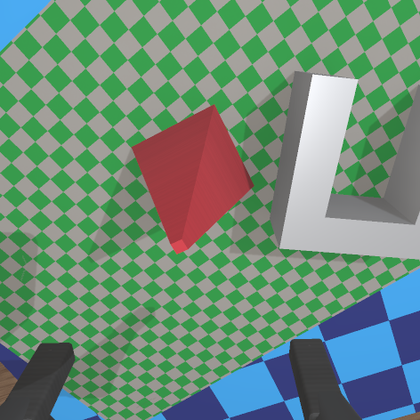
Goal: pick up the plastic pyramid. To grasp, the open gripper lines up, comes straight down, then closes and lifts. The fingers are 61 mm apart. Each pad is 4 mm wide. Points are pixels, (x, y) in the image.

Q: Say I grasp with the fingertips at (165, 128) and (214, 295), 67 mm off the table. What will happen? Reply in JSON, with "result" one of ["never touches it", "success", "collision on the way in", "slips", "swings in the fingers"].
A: {"result": "success"}
